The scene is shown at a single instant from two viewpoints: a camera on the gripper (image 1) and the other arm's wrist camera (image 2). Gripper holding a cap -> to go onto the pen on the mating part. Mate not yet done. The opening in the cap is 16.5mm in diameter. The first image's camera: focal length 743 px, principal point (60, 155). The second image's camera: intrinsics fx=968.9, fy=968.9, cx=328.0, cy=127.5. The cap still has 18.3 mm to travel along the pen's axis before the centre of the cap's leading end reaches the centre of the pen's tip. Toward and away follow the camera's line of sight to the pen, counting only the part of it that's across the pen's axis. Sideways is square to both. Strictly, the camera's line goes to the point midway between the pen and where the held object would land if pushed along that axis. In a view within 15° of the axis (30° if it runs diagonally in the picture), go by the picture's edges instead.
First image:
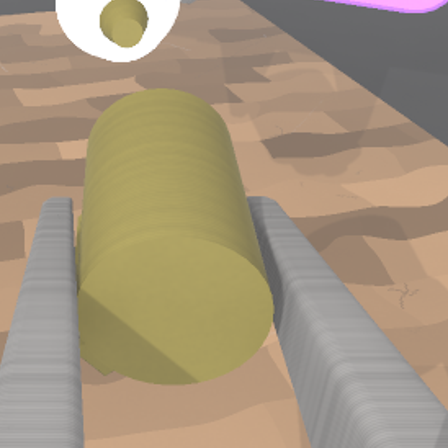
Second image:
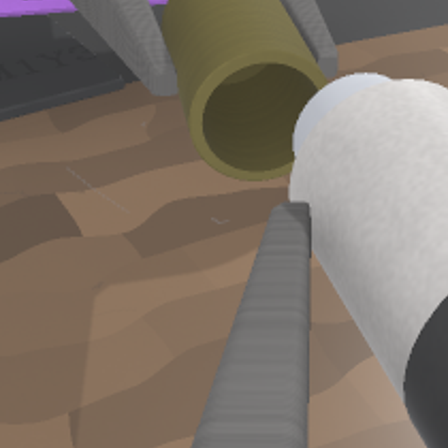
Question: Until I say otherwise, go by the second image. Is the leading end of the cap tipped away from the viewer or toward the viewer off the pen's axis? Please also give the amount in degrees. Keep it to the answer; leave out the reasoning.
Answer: toward, 3°
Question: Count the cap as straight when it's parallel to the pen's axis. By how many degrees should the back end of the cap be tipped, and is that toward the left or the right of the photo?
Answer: 5°, toward the left.
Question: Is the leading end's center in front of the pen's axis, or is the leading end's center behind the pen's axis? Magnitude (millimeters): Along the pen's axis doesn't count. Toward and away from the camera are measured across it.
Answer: behind, 7 mm
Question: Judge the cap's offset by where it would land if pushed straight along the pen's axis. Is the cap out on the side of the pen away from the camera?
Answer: Yes
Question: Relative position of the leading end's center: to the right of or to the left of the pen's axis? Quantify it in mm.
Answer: left, 8 mm
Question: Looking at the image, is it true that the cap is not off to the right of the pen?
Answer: Yes
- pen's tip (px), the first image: (127, 33)
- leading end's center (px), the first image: (158, 152)
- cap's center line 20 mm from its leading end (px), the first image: (166, 240)
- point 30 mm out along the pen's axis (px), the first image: (154, 128)
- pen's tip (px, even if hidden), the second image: (336, 109)
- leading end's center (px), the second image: (263, 118)
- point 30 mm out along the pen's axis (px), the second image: (259, 13)
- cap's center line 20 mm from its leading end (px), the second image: (236, 57)
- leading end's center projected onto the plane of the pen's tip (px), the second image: (309, 189)
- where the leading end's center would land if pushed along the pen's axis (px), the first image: (142, 93)
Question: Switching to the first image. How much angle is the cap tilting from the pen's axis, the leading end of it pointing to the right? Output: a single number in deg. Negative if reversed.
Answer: 5
